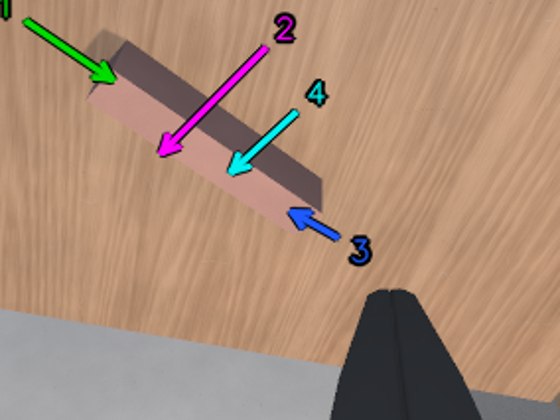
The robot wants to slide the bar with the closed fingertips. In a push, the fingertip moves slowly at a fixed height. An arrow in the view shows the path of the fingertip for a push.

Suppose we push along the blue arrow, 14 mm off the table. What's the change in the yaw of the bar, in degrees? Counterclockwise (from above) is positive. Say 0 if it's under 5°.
0
